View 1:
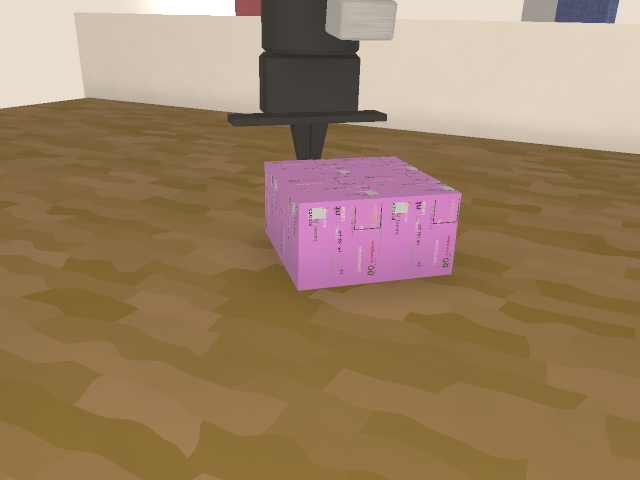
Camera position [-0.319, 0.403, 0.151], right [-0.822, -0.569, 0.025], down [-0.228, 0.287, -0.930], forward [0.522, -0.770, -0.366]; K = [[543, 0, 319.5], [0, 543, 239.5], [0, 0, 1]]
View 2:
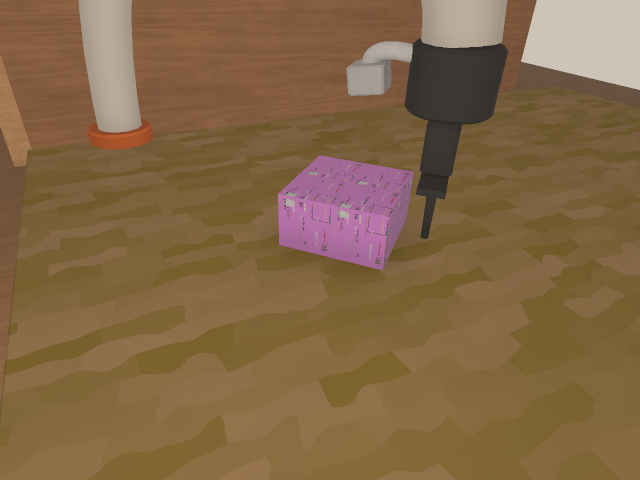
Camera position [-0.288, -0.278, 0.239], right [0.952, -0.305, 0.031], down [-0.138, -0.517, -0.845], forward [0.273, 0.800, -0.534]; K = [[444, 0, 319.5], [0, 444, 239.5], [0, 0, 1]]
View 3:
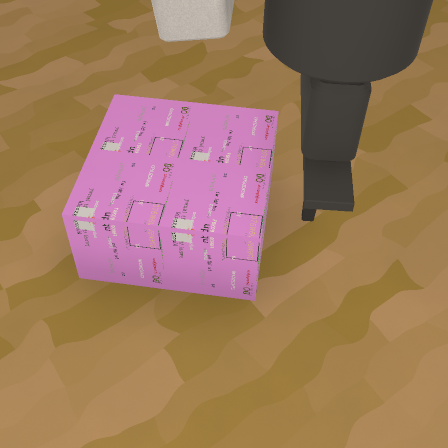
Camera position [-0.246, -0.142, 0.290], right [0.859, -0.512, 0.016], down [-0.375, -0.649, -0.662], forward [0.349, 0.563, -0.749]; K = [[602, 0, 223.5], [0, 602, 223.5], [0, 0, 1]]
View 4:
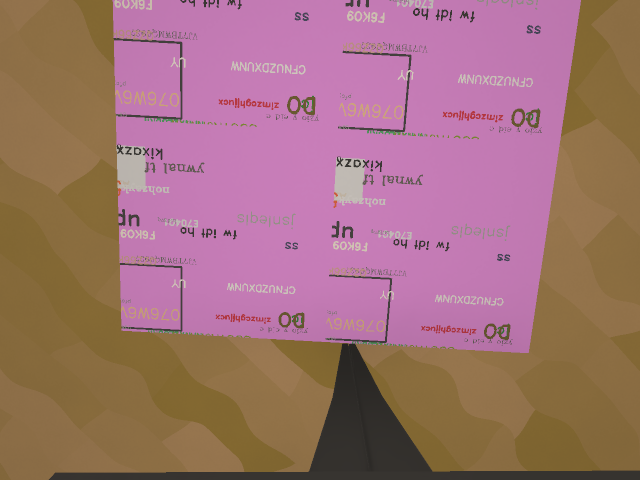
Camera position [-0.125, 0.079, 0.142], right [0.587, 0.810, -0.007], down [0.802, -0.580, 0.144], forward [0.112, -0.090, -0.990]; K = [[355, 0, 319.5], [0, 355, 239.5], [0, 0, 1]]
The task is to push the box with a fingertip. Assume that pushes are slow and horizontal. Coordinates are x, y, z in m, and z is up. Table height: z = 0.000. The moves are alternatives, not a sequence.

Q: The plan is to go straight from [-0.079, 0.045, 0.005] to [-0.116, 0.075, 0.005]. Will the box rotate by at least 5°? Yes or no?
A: No

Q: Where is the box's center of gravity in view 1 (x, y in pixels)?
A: [352, 214]

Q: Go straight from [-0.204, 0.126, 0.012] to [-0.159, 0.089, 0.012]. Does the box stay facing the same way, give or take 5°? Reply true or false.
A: false

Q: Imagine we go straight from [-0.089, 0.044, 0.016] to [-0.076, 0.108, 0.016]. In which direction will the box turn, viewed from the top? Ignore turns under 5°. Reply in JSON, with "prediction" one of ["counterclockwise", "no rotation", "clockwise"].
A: {"prediction": "counterclockwise"}

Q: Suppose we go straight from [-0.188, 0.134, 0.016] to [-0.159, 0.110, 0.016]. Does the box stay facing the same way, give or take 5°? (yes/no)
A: yes

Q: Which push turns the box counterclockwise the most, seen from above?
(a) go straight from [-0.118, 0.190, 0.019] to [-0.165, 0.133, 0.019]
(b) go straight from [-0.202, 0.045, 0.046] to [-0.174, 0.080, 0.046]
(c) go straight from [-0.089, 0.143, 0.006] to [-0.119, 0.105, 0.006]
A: (a)

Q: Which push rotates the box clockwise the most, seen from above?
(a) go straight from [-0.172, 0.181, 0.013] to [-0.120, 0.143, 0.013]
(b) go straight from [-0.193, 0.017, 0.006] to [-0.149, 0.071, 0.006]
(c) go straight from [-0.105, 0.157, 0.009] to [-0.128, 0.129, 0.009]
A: (a)

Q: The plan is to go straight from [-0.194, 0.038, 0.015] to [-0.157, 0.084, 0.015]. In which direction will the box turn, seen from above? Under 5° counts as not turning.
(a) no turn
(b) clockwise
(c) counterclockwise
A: b
